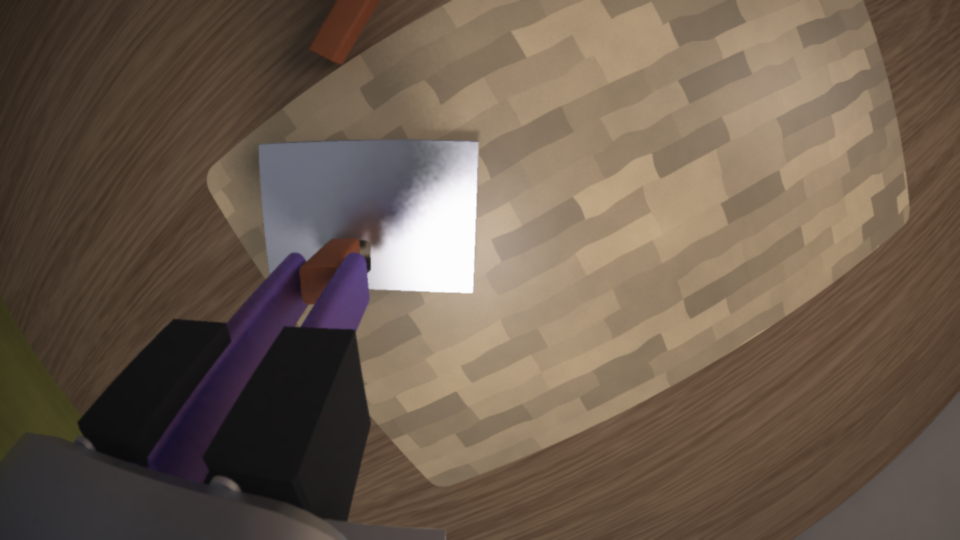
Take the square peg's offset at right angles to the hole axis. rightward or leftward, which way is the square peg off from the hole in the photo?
leftward
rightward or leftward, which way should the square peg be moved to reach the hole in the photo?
rightward
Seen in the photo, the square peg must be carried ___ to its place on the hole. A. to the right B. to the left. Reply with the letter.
A
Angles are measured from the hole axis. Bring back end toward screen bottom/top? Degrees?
Toward screen bottom, 4°
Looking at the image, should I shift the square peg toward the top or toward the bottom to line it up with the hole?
Shift it toward the bottom of the image.
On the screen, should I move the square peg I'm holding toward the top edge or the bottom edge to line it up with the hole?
bottom
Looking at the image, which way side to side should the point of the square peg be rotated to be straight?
Right
